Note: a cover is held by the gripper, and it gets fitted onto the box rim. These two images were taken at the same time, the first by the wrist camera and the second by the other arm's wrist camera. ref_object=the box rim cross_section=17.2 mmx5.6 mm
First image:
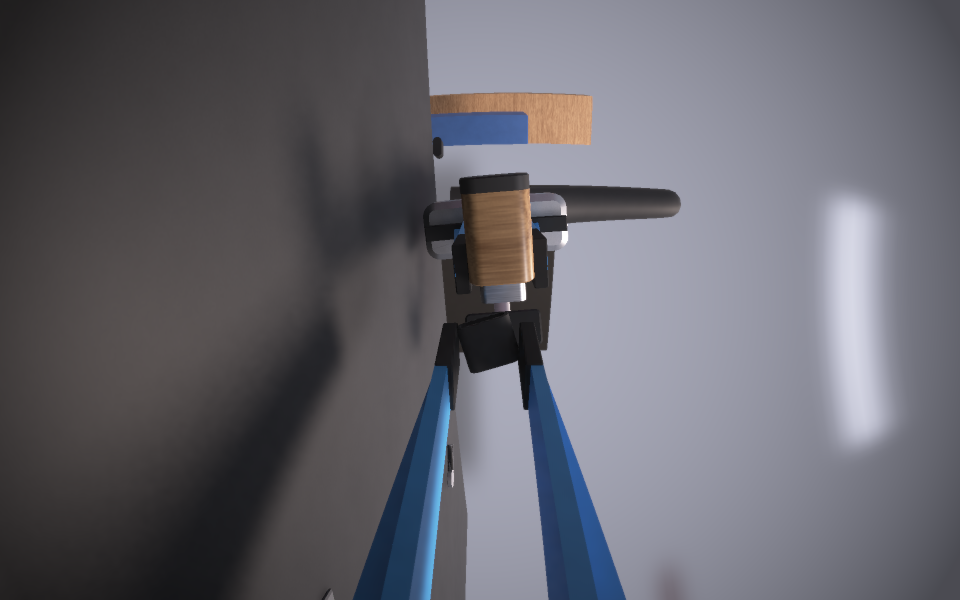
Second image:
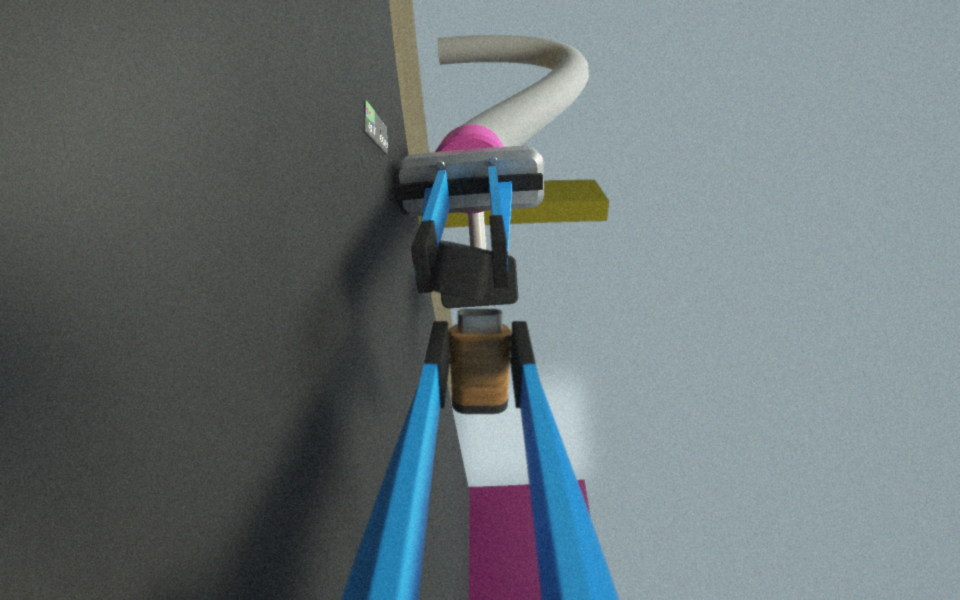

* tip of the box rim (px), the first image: (503, 299)
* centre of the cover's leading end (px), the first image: (481, 319)
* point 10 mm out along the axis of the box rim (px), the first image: (505, 323)
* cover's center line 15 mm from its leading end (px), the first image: (493, 356)
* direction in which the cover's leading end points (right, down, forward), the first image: [-0.29, -0.94, -0.16]
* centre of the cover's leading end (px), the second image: (456, 293)
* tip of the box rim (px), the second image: (479, 312)
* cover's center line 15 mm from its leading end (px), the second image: (464, 255)
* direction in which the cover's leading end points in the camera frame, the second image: [-0.21, 0.94, 0.28]
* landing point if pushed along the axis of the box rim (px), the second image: (457, 306)
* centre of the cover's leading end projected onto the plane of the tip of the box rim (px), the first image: (480, 305)
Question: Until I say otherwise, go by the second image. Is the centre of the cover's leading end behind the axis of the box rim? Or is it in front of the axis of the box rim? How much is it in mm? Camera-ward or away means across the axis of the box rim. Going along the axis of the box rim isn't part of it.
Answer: behind, 4.7 mm
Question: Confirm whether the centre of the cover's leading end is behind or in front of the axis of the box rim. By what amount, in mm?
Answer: behind, 4.7 mm
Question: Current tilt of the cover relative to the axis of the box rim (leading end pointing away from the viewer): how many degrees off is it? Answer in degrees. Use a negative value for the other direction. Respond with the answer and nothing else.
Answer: -10.0
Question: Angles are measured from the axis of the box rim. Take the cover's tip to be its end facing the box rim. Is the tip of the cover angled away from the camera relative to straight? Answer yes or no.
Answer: no
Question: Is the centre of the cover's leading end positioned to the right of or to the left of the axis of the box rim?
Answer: left
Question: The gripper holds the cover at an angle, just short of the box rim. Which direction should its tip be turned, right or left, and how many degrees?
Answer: Right, 12.5 degrees
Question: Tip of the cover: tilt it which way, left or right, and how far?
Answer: 12.5° to the right
